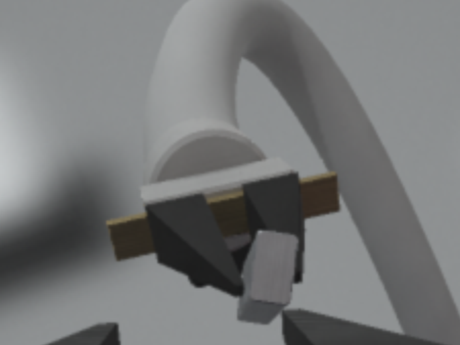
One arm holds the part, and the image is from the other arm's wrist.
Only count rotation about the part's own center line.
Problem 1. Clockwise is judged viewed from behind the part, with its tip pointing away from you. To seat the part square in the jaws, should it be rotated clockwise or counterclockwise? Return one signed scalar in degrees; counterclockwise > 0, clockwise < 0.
-21.9
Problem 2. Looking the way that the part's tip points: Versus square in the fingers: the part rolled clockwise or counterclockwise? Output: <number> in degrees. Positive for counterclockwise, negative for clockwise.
21.9
